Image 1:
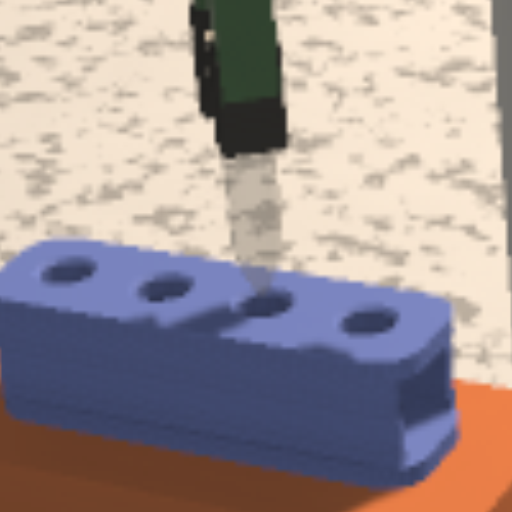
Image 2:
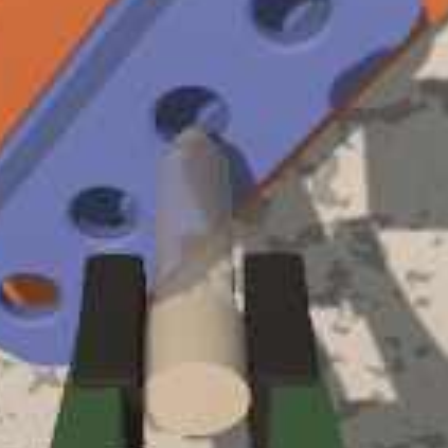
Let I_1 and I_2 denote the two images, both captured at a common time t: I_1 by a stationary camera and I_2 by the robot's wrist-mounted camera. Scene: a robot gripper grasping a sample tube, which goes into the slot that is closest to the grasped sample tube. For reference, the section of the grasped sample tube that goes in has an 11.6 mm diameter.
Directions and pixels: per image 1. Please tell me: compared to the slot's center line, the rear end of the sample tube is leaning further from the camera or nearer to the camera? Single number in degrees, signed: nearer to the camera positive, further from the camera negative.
0
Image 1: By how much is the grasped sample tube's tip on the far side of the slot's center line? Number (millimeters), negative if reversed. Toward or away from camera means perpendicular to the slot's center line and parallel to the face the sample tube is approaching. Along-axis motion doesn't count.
0
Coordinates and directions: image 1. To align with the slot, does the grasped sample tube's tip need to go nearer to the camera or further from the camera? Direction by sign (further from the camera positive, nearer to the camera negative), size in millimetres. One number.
0
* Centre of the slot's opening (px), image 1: x=262, y=302
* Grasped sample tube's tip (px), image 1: x=261, y=291
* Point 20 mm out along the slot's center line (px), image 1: x=255, y=223
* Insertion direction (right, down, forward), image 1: [0.07, 0.82, 0.56]
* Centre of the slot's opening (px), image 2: x=191, y=123
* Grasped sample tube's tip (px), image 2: x=192, y=132
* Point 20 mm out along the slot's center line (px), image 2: x=191, y=191
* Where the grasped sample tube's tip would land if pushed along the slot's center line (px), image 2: x=192, y=123
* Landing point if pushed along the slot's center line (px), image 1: x=262, y=303
